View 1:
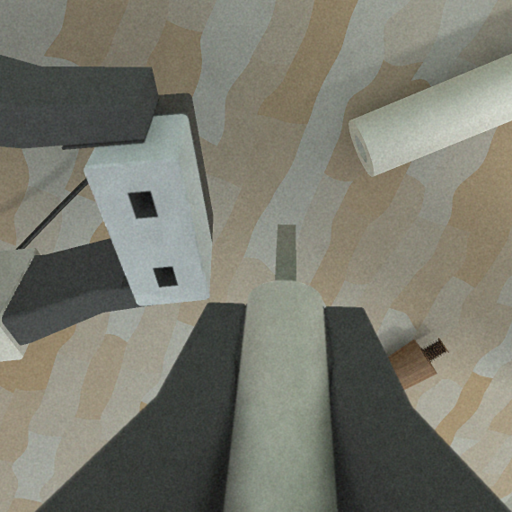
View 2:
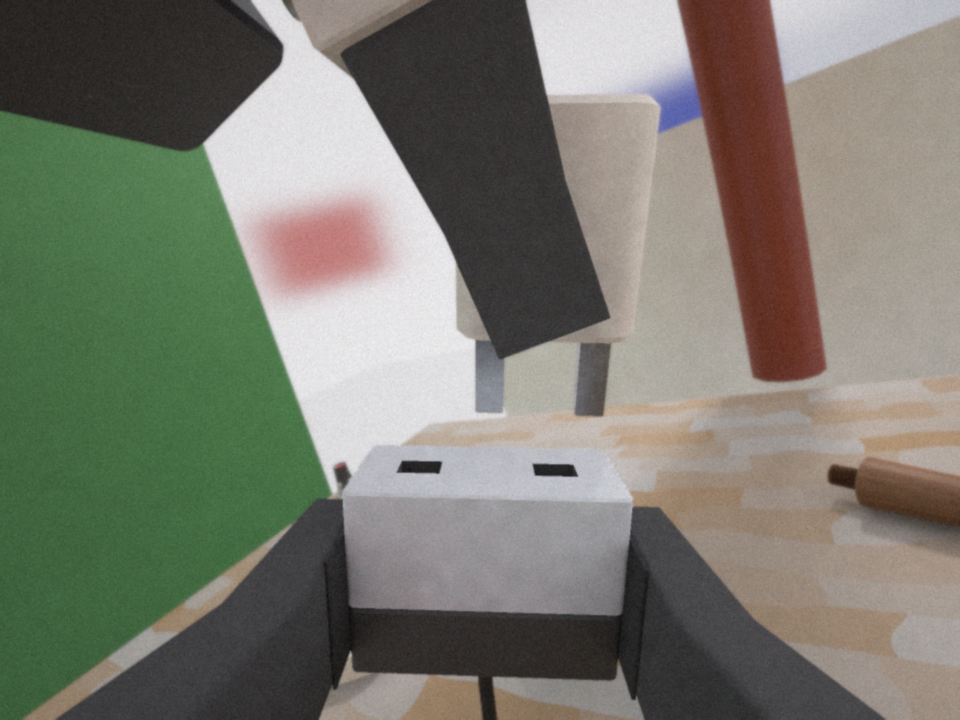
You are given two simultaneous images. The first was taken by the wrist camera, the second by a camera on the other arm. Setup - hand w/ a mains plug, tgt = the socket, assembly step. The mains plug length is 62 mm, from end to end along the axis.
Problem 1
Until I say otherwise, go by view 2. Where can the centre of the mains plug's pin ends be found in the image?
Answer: [538, 411]
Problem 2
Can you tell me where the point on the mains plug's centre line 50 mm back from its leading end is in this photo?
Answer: [550, 172]
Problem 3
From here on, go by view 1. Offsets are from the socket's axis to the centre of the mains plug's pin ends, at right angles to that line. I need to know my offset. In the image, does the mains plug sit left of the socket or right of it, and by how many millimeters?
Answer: Right of it, 29.8 mm
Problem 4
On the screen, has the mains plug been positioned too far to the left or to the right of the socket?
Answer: It has been positioned too far to the right.
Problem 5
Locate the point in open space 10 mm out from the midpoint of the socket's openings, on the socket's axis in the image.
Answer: [147, 279]
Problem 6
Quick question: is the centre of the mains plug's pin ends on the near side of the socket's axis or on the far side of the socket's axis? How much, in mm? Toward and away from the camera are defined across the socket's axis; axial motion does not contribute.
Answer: Far side, 7.4 mm
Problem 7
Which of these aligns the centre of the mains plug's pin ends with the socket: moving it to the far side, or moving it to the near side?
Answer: Near side
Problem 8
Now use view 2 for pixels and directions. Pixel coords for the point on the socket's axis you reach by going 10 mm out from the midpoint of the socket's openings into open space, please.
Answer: [488, 410]
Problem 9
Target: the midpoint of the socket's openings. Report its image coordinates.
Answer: [487, 468]
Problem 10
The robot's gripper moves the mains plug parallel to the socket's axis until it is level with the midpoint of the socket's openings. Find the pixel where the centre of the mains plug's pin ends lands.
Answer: [538, 413]
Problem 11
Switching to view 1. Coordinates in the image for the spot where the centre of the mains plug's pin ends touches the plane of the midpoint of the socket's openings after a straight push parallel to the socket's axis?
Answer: [285, 266]
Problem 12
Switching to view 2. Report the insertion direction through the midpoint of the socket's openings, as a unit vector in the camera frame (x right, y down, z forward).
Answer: [-0.01, 0.98, 0.21]
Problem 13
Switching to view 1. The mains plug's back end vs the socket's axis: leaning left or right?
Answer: Left
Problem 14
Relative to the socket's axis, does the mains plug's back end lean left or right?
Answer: Left
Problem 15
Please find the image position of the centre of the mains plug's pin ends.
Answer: [285, 267]
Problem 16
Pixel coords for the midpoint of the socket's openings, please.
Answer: [155, 243]
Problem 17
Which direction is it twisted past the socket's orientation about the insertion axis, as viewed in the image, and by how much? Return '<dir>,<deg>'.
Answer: clockwise,2
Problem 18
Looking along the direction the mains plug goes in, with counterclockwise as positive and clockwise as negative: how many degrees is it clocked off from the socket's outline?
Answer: -2°
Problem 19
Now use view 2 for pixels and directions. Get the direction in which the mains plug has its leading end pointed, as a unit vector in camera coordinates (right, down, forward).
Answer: [0.00, 0.94, 0.33]
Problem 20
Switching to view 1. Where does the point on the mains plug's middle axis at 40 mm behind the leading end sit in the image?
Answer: [281, 457]
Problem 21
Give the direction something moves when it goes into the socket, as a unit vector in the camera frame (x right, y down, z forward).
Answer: [-0.09, -0.60, 0.80]
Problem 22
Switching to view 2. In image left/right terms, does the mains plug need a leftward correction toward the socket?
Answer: Yes
